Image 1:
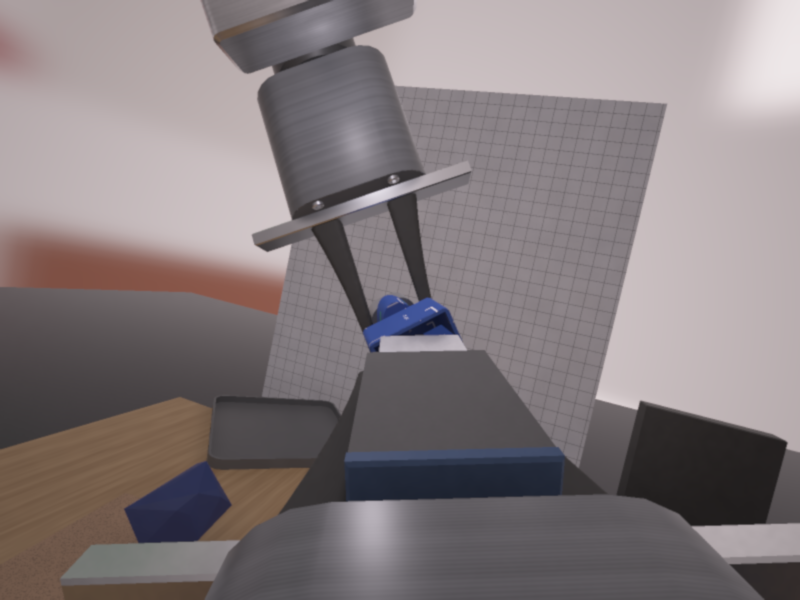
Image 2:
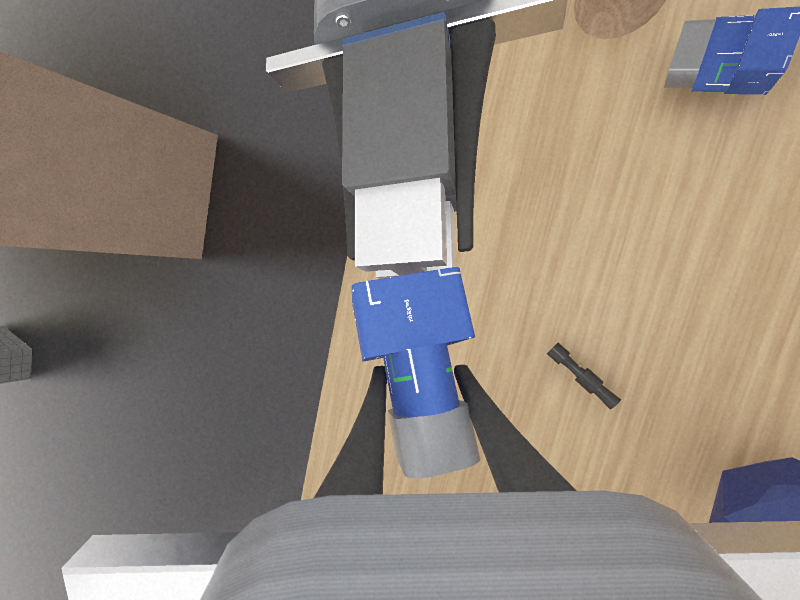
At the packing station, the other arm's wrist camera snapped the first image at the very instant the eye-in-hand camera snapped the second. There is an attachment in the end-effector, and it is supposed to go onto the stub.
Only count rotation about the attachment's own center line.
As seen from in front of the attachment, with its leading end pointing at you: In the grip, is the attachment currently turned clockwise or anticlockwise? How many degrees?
anticlockwise, 6 deg
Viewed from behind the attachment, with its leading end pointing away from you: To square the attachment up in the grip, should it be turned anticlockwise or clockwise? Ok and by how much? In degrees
anticlockwise, 6 deg
